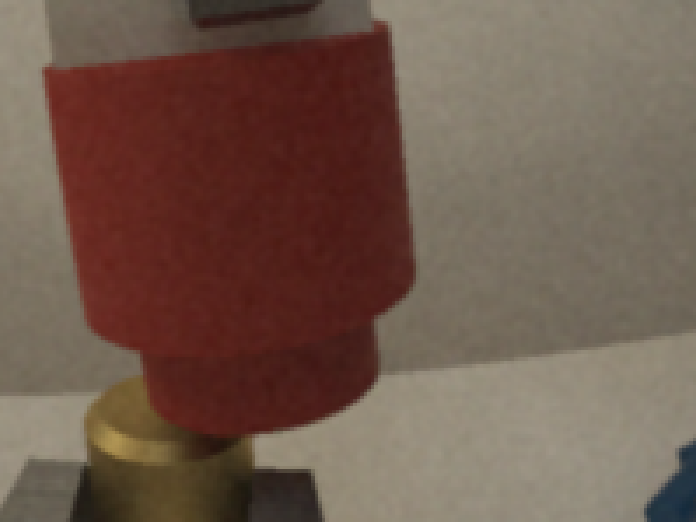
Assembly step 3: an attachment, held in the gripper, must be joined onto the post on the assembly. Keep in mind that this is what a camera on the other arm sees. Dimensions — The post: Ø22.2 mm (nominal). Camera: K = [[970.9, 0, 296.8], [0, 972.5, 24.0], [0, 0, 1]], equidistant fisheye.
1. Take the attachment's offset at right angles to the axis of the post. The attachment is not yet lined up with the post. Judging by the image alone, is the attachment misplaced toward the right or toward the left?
Toward the right
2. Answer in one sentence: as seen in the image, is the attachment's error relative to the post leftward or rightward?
Its error is rightward.
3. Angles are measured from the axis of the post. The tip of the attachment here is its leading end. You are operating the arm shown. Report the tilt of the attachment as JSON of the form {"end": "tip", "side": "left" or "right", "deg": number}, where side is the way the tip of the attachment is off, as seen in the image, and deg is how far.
{"end": "tip", "side": "right", "deg": 7}
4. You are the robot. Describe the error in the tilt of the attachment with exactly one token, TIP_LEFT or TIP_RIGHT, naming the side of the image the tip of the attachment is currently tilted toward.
TIP_RIGHT
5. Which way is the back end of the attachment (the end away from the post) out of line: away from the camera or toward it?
Away from the camera
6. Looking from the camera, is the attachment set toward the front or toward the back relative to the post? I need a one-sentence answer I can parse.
It is set toward the front.
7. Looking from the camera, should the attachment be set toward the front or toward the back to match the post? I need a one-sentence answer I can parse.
It should be set toward the back.
